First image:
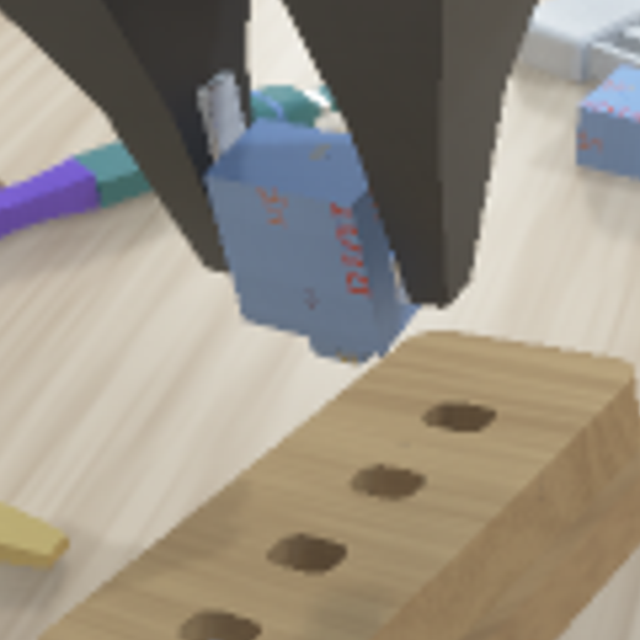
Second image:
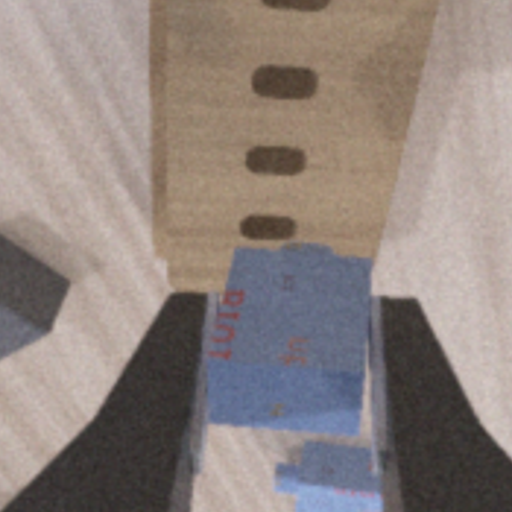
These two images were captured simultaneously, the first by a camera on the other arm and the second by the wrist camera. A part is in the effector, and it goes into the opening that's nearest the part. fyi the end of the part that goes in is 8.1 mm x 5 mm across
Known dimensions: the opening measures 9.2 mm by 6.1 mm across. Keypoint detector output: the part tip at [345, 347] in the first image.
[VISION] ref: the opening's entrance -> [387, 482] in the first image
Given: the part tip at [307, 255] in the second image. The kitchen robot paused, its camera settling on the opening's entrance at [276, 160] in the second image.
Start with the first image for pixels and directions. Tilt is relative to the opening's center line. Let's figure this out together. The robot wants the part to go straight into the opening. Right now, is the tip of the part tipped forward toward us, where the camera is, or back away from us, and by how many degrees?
Back away from us, 14 degrees.
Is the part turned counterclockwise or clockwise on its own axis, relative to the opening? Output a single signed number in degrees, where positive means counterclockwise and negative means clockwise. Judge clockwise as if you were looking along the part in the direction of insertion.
4
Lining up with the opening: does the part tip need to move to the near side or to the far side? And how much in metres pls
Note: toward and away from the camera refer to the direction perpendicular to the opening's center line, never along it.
0.0049 m to the near side
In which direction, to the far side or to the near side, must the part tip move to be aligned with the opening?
Near side
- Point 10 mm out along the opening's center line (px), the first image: [372, 408]
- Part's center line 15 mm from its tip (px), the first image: [322, 244]
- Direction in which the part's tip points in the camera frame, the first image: [0.17, 0.79, 0.59]
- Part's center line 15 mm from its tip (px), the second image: [295, 330]
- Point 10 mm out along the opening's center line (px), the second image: [276, 211]
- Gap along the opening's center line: 0.0157 m
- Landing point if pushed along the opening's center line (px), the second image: [304, 174]
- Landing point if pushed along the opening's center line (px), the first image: [369, 464]
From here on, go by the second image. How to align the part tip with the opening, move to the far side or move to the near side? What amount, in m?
0.0031 m to the near side
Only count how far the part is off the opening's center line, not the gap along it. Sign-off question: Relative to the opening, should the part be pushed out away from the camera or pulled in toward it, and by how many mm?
In toward the camera, 3.1 mm
